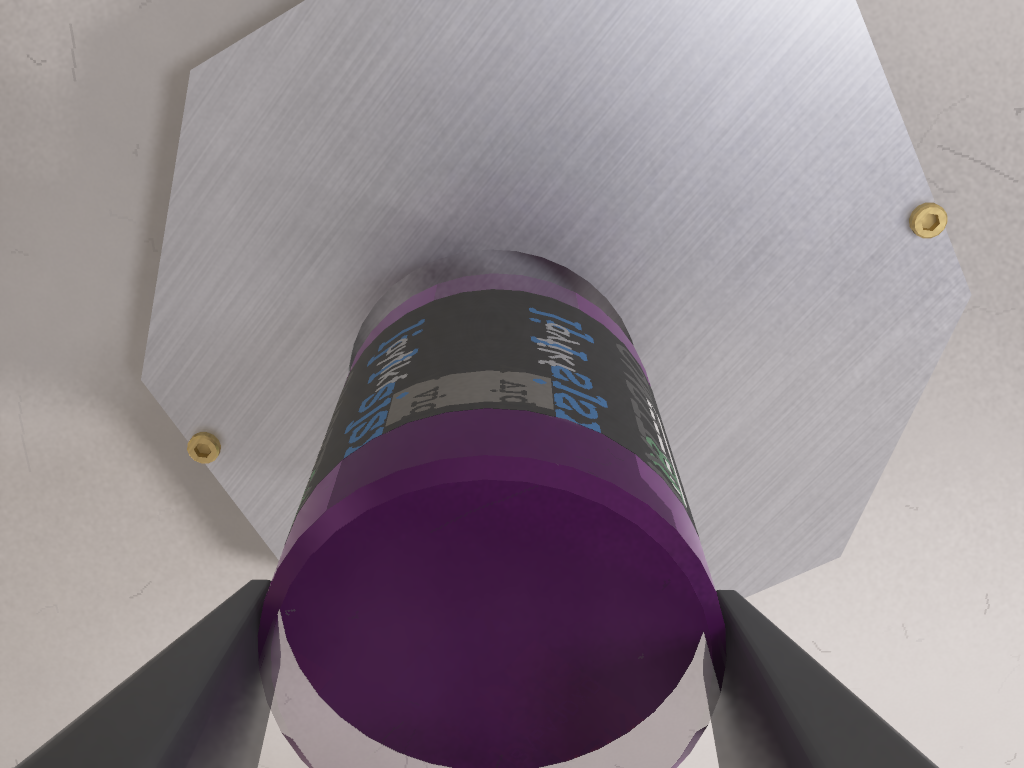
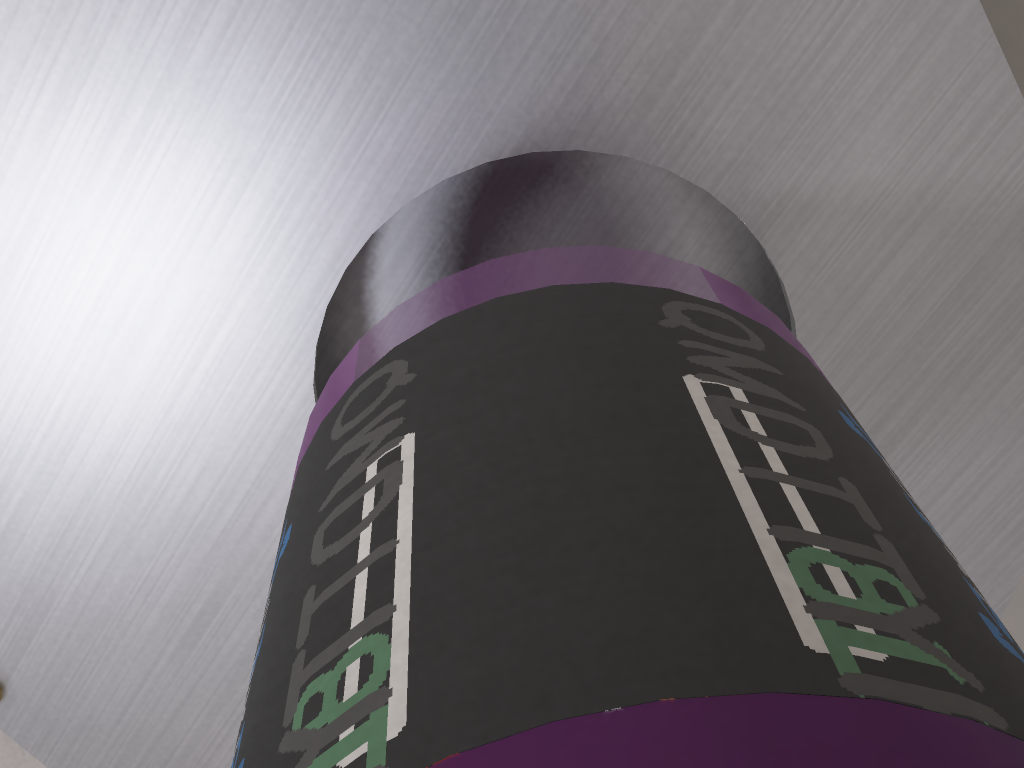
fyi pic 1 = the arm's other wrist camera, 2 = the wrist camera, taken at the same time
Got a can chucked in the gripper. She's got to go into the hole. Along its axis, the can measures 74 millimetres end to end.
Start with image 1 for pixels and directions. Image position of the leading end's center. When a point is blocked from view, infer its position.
x=497, y=418
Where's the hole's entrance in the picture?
x=493, y=389
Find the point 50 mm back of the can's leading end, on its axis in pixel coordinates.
x=494, y=567
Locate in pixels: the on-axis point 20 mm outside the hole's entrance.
x=492, y=435
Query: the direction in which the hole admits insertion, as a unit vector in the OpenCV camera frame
[0.00, -0.41, 0.91]
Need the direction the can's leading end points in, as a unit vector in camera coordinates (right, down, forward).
[0.00, -0.38, 0.93]
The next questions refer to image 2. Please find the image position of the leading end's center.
x=568, y=491
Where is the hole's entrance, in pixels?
x=558, y=391
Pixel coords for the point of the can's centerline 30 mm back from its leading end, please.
x=610, y=697
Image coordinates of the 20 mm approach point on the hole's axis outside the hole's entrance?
x=578, y=476
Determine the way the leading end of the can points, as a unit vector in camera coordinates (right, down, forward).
[-0.06, -0.46, 0.89]
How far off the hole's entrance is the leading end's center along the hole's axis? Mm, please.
18.4 mm
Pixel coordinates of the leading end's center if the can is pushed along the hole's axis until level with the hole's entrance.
x=551, y=411
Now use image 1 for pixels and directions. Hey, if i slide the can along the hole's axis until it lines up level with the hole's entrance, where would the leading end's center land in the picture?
x=498, y=377
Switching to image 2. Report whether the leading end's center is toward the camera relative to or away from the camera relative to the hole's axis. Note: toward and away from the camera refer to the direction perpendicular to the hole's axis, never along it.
Away
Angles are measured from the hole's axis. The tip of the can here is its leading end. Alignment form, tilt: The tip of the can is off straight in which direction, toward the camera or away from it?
The tip is off straight by 2° toward the camera.
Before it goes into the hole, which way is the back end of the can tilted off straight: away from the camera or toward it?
The back end is tilted 2° away from the camera.
